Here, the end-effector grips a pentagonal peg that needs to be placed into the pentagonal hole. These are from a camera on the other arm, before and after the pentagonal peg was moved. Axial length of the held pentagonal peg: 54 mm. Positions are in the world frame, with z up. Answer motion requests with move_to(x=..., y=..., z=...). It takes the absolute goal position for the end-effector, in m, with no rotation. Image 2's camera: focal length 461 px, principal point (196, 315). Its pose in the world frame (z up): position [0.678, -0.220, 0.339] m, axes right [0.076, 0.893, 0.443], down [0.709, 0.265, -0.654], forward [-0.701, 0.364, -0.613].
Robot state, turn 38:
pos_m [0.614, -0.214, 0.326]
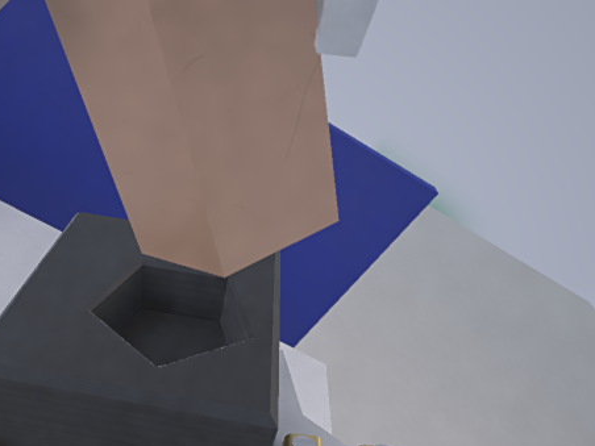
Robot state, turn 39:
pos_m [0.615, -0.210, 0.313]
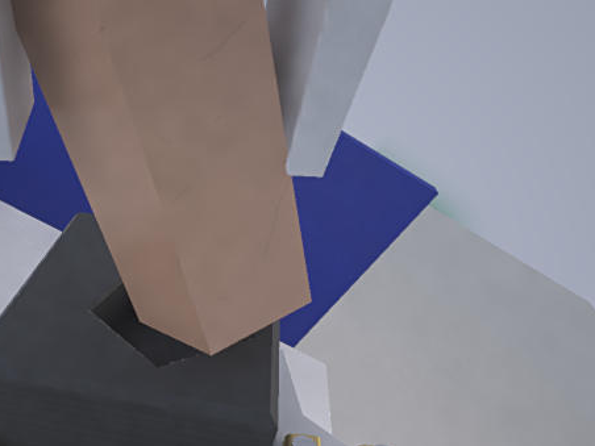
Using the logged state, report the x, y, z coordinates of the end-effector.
[0.615, -0.210, 0.313]

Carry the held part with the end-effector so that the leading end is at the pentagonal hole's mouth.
move_to(x=0.610, y=-0.215, z=0.303)

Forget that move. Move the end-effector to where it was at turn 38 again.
move_to(x=0.614, y=-0.214, z=0.326)
